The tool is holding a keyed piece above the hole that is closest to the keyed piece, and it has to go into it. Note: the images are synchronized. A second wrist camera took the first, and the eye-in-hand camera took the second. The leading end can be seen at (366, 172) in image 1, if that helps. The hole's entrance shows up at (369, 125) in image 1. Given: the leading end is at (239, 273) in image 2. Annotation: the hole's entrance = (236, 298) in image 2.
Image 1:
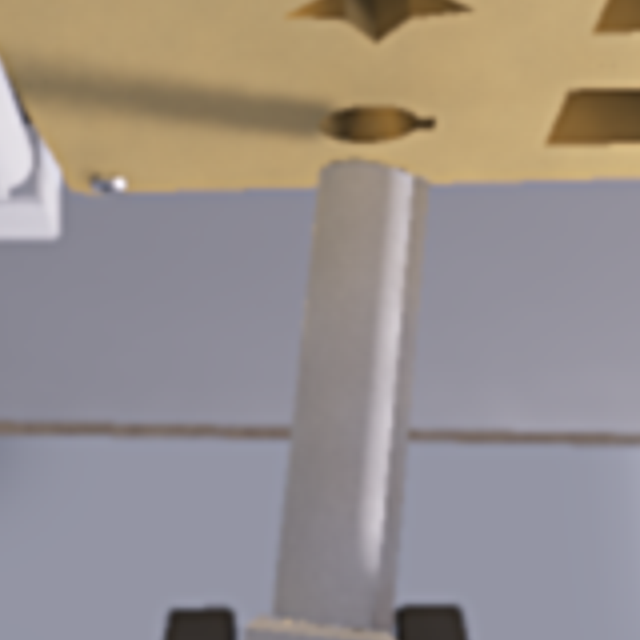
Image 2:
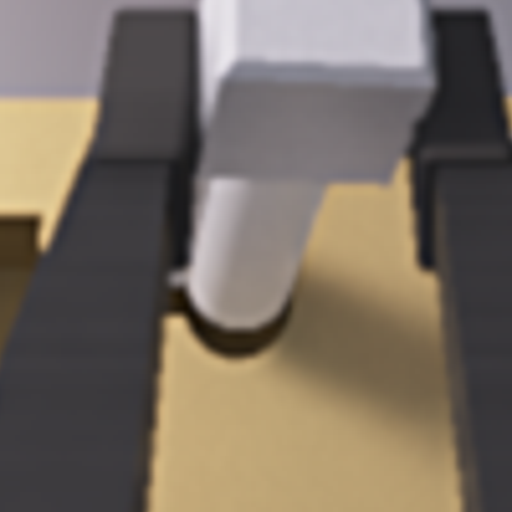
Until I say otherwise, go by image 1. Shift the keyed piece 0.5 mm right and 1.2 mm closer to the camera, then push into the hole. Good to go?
No. Tilt the keyed piece's rear end 8° right and 3° closer to the camera, pivoting on its leading end. Then make that move, and slide it straight in.
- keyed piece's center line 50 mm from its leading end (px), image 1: (321, 634)
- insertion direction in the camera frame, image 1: [-0.02, -0.94, 0.34]
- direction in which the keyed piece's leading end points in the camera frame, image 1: [0.11, -0.95, 0.28]
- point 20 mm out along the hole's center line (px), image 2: (227, 249)
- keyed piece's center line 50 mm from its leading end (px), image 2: (294, 85)
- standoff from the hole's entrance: 5.2 mm
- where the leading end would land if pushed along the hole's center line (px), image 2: (241, 285)
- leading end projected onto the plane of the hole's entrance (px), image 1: (364, 129)
